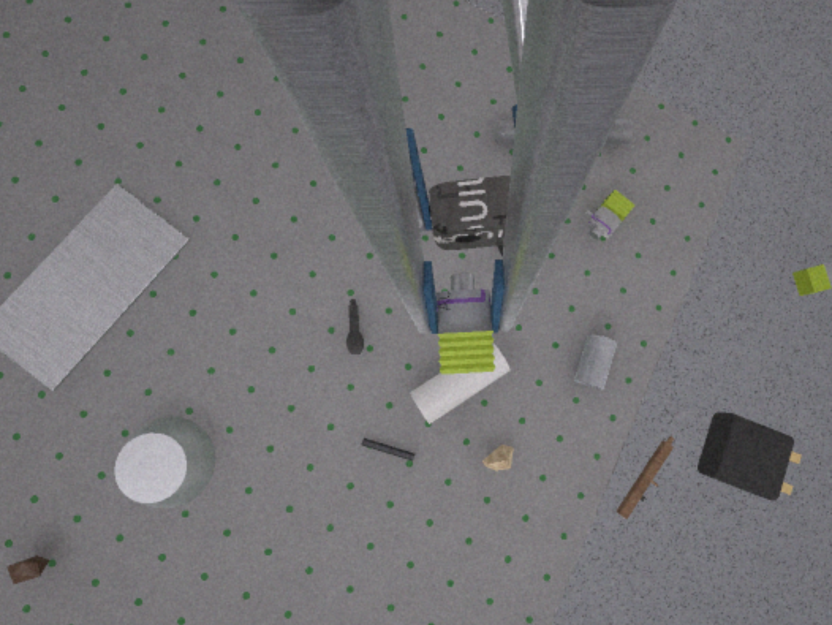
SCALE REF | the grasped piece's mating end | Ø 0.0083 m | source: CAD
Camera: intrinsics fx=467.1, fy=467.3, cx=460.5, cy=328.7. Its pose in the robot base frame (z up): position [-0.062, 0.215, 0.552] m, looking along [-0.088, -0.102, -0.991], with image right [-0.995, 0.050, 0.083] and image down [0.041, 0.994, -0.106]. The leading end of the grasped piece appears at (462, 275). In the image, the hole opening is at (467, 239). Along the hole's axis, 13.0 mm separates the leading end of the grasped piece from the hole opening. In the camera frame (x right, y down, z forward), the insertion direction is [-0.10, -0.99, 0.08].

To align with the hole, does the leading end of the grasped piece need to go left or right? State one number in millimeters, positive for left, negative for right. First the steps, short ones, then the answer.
Tip at (462, 275), hole at (467, 239)
Gap along the axis ≈ 13.0 mm
Pushed straight in, it lands at (458, 239)
Its miss has a component of 9.5 px left
Scale that way ≈ 2.83 px/mm
Offset = 9.5 / 2.83 = 3.4 mm
Final answer: -3.4
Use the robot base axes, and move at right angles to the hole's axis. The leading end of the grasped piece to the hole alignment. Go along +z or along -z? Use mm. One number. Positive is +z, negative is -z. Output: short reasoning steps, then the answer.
Move right ≈ 3.4 mm, along [-0.99, -0.05, 0.12]
Move to the far side ≈ 1.4 mm, along [-0.12, -0.03, -0.99]
z: 3.4 × 0.12 + 1.4 × -0.99 = -1.0 mm
Final answer: -1.0
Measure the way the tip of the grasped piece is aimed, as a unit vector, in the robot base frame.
[0.01, -1.00, 0.03]
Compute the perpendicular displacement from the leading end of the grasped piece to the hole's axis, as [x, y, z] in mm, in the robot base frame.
[-3.5, -0.2, -1.0]
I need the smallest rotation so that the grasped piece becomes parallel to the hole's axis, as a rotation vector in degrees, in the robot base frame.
[0, 0, 3]
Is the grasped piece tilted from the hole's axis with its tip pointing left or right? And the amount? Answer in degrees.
right, 3°
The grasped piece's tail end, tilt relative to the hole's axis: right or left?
left
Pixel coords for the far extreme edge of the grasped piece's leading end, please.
(462, 277)
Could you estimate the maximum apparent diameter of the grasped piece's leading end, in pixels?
22 px
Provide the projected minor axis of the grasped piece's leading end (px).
4 px
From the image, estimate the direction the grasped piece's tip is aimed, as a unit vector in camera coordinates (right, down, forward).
[-0.06, -1.00, 0.07]
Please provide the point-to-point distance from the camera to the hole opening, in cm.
16.9 cm
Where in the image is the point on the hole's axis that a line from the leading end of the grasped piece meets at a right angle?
(471, 275)
